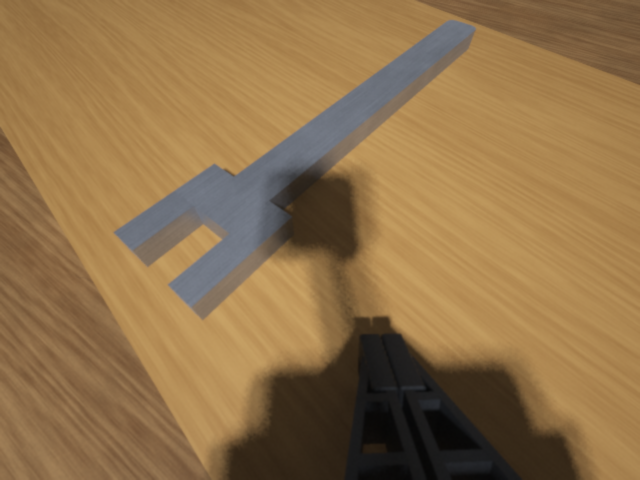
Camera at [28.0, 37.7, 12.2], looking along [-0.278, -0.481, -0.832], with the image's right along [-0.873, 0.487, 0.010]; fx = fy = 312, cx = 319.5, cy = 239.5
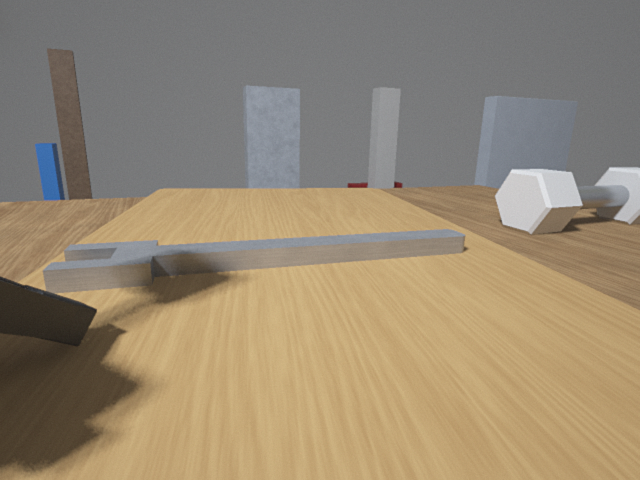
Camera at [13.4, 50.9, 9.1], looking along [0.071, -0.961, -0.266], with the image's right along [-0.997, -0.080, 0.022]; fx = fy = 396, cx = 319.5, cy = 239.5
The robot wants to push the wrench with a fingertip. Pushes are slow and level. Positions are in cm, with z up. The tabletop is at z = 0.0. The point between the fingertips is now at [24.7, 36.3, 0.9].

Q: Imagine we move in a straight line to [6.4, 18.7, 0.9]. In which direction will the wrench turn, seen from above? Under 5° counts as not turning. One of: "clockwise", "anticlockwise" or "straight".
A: anticlockwise

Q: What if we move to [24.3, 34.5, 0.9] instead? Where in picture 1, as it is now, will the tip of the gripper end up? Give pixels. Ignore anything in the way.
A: [360, 304]
